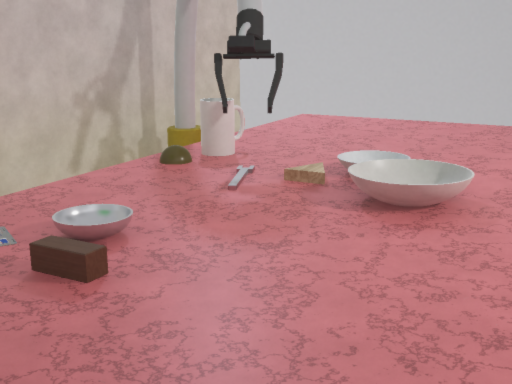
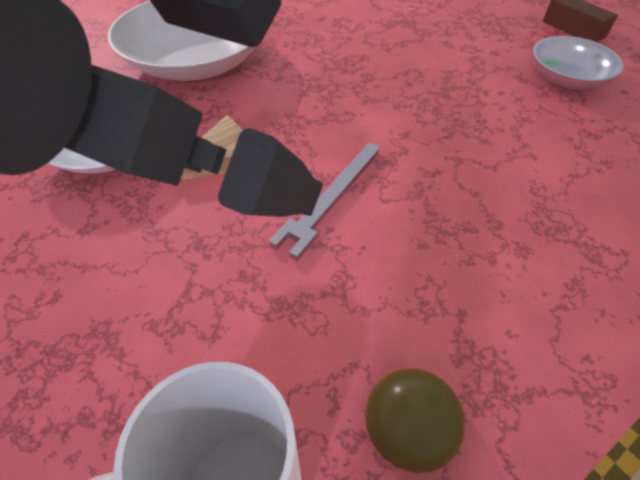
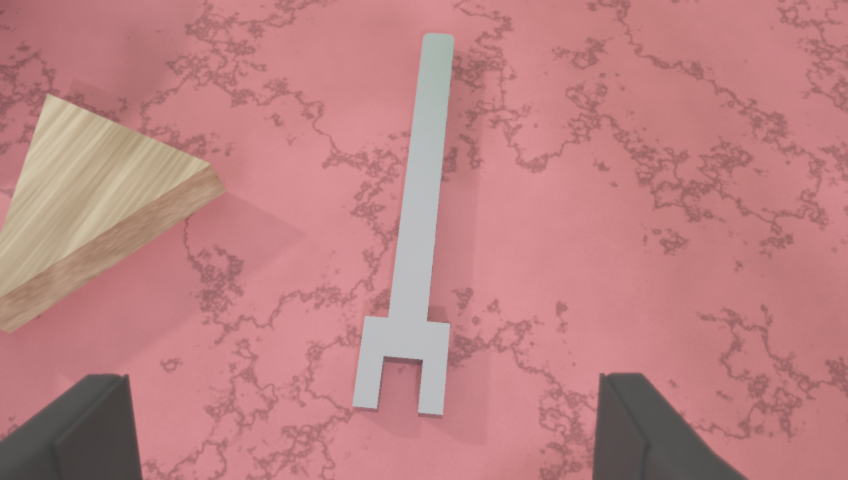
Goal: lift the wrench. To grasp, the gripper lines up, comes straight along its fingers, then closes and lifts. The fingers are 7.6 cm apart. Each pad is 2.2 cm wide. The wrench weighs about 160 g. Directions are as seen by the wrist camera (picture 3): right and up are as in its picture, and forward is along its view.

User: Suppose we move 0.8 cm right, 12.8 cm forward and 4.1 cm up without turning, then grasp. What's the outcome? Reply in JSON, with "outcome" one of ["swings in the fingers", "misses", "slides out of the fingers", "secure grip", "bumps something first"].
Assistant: {"outcome": "secure grip"}

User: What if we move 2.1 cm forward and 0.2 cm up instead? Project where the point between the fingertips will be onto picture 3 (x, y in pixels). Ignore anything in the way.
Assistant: [375, 390]
